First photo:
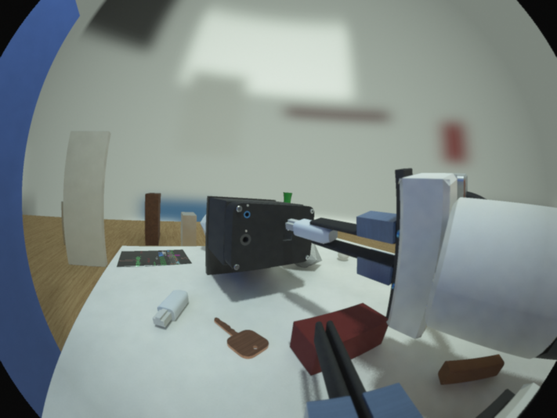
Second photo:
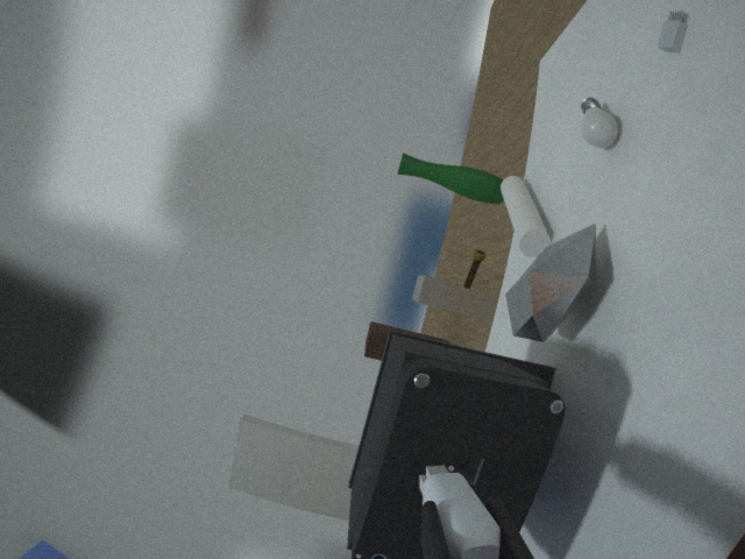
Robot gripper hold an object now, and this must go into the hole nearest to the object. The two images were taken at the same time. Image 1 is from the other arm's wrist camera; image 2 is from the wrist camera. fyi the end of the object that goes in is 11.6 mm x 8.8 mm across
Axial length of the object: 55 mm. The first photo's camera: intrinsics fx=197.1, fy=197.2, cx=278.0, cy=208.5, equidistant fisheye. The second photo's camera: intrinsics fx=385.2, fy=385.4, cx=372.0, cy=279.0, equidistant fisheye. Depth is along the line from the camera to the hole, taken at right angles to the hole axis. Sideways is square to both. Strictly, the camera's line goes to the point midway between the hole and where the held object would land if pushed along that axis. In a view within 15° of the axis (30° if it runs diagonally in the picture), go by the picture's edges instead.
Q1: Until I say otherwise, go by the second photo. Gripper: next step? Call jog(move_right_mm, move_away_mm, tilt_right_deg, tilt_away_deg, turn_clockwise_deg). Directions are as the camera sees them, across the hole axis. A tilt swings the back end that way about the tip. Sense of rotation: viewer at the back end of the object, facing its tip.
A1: jog(13.7, 7.2, -3, 3, 14)
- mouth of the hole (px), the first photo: [287, 237]
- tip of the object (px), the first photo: [289, 224]
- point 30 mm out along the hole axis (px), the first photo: [306, 243]
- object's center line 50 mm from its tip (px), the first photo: [328, 234]
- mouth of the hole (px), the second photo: [471, 471]
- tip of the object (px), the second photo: [434, 480]
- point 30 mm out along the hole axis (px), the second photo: [495, 510]
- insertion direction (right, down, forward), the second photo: [-0.02, 0.04, 1.00]
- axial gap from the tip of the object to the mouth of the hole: 6 mm
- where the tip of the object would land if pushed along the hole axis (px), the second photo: [431, 472]
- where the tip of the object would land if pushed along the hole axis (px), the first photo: [286, 223]
